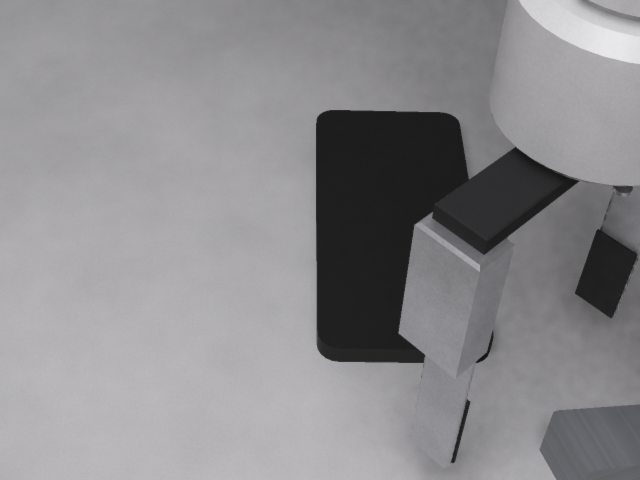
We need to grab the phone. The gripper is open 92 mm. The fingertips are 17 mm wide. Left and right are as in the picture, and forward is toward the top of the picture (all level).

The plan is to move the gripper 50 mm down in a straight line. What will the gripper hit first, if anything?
The table
